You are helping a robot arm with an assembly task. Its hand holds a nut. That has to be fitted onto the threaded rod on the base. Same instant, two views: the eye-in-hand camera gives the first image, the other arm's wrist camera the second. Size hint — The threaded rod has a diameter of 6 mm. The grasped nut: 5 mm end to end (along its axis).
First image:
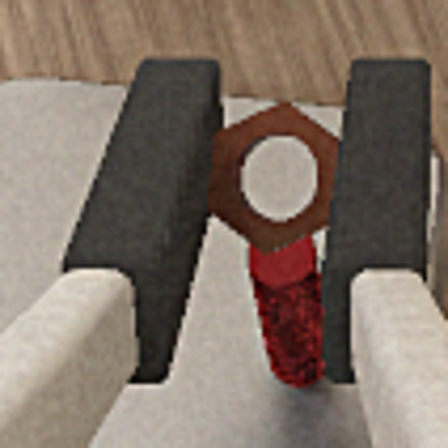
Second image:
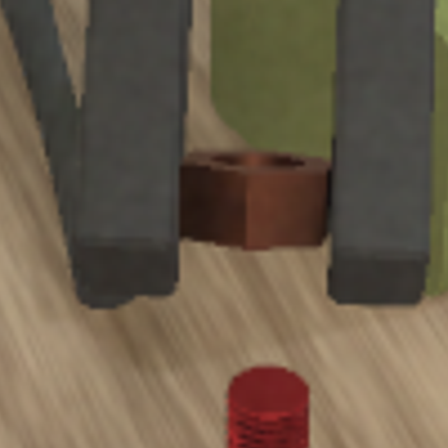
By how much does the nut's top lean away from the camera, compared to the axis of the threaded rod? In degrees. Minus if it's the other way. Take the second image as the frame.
27
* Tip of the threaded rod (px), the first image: (281, 252)
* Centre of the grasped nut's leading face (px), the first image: (282, 177)
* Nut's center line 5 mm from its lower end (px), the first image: (275, 177)
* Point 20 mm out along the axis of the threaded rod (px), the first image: (259, 133)
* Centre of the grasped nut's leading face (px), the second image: (255, 237)
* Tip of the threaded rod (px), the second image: (268, 389)
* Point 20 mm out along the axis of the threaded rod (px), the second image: (274, 154)
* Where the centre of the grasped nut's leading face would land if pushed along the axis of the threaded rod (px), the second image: (252, 389)
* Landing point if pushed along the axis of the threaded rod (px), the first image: (295, 253)

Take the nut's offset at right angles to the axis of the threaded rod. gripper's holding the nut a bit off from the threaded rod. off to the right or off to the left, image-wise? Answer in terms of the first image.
to the right

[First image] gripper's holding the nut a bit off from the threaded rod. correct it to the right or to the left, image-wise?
to the left

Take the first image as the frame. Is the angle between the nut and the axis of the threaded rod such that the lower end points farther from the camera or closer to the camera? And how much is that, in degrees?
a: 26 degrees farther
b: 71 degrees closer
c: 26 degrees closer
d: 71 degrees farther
a
